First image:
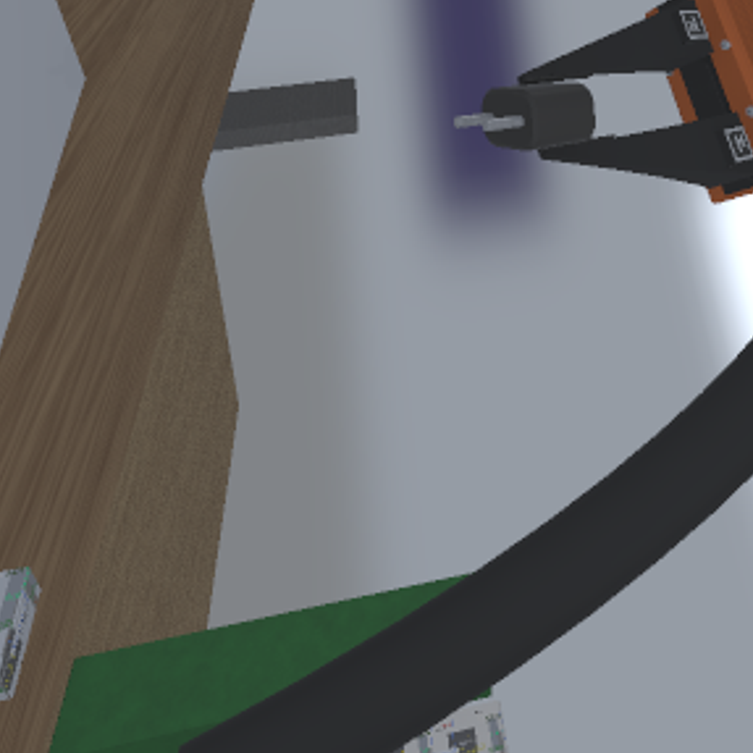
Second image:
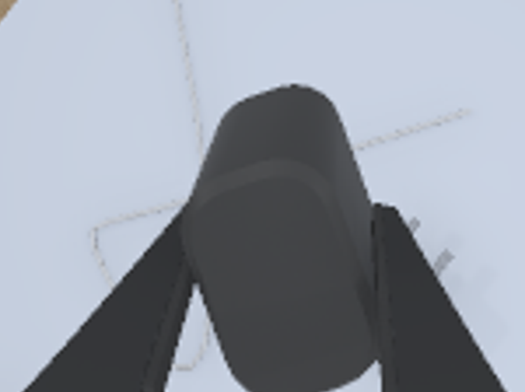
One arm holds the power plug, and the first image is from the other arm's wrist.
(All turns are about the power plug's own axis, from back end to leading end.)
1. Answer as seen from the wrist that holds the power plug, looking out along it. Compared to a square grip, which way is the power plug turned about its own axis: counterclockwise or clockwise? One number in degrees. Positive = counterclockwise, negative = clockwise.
20
